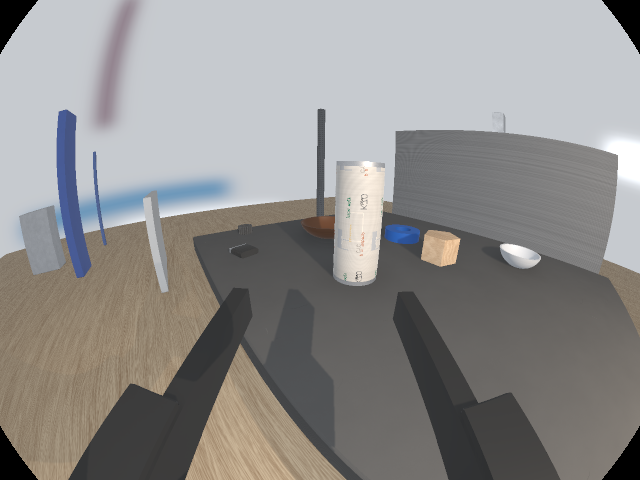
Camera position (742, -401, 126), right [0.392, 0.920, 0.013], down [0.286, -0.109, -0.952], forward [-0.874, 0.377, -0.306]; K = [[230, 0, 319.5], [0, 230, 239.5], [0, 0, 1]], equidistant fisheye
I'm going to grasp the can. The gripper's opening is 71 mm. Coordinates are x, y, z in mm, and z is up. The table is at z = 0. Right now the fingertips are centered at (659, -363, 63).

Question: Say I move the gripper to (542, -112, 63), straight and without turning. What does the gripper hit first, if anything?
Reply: Nothing

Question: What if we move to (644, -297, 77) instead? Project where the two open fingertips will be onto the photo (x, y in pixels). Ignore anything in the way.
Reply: (354, 250) and (454, 251)

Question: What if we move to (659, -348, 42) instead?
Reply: (282, 330) and (408, 329)

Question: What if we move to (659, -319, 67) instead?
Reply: (331, 281) and (449, 279)

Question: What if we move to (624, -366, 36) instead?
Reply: (243, 310) and (350, 315)
